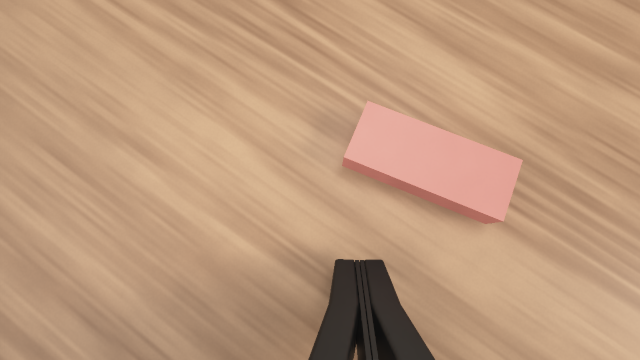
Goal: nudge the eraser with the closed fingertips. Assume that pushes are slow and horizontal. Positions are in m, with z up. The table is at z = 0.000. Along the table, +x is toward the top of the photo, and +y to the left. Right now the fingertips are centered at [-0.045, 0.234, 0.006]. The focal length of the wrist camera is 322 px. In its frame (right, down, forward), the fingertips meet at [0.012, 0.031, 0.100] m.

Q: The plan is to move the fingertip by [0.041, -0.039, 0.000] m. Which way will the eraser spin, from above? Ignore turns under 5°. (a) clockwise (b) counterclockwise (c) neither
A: b

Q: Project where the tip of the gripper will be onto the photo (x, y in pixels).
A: [472, 153]

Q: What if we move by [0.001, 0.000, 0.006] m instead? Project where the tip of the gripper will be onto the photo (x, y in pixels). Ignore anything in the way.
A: [359, 279]

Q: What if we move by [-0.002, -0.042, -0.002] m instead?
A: [492, 285]
